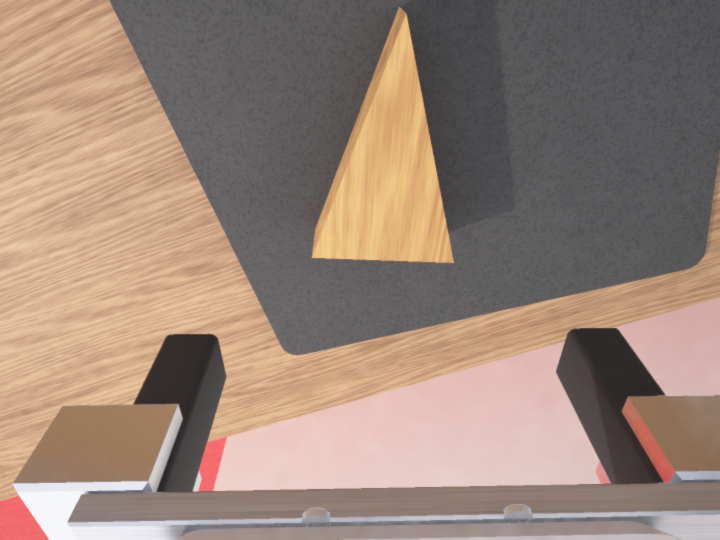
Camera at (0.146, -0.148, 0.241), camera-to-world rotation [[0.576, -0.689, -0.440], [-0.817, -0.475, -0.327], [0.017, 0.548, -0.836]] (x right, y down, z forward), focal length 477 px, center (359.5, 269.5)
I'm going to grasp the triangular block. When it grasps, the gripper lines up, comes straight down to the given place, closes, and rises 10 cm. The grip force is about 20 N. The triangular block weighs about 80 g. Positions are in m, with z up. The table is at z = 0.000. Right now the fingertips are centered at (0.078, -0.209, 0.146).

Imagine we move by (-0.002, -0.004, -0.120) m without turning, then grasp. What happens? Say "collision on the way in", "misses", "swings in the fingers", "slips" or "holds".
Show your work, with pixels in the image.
Open fingertips: (283, 190) and (472, 188)
Their height above the table: 0.025 m
Way in: clear.
The fingers overlap it by 0.006 m from their tips.
Width at the pads: 0.054 m
Once gripped, the pads press on it about 20° from head-on.
Weight: about 80 g
Center of mass: (387, 180), 0.001 m horizontally from the middle of where it's gripped
The pads can hold that.
Answer: holds
